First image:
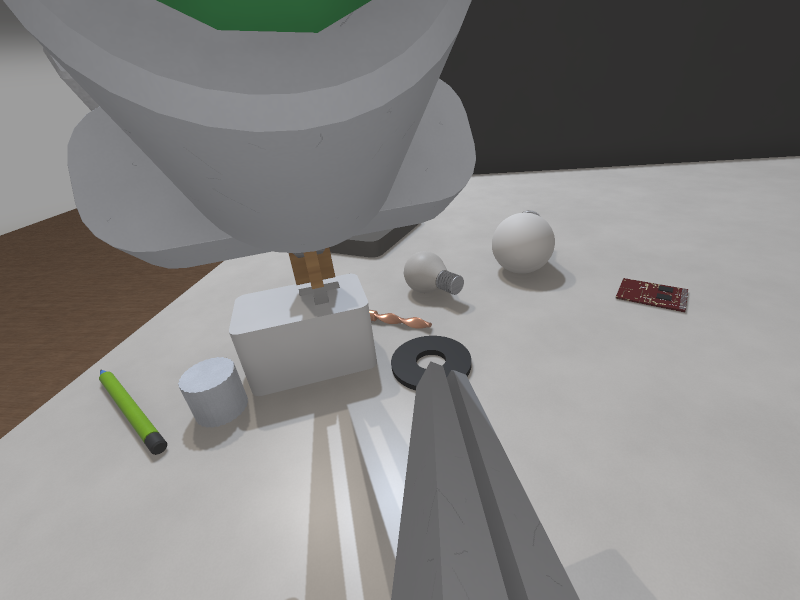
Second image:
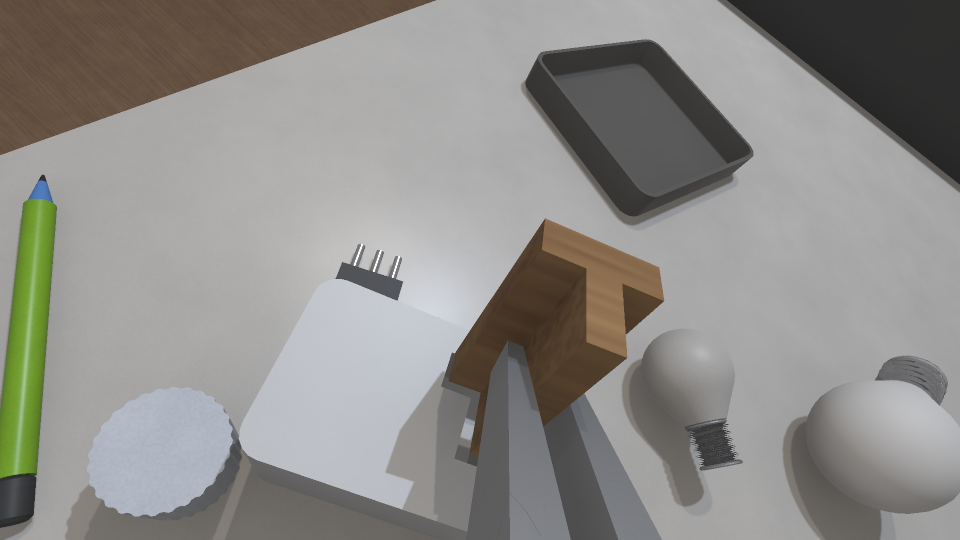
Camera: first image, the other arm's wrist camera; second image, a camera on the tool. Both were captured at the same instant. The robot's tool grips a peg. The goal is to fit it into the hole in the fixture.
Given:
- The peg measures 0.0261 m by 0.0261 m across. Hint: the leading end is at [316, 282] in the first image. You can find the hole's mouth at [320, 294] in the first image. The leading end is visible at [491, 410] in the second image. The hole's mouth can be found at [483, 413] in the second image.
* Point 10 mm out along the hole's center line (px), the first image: [317, 280]
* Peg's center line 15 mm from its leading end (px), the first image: [311, 260]
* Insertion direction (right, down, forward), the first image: [0.09, 0.86, 0.50]
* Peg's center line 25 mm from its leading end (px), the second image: [533, 365]
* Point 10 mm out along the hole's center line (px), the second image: [495, 405]
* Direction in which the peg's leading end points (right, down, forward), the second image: [-0.36, 0.61, 0.70]
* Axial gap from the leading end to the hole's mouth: 9.5 mm
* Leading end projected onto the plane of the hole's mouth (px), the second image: [479, 417]
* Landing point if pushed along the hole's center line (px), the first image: [319, 295]
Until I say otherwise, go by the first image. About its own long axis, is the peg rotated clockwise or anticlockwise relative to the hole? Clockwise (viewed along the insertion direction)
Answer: Anticlockwise
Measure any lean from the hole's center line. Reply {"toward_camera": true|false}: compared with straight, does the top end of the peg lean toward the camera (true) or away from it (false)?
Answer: {"toward_camera": false}
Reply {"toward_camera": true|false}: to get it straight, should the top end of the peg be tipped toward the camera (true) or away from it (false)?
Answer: {"toward_camera": true}
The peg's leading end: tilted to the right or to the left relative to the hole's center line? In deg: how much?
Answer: 0°
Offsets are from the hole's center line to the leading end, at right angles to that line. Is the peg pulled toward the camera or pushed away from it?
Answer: pulled
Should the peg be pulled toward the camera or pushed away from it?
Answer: pushed
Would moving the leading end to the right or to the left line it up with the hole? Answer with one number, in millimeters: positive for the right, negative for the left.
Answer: 0.7
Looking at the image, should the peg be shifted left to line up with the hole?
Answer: No
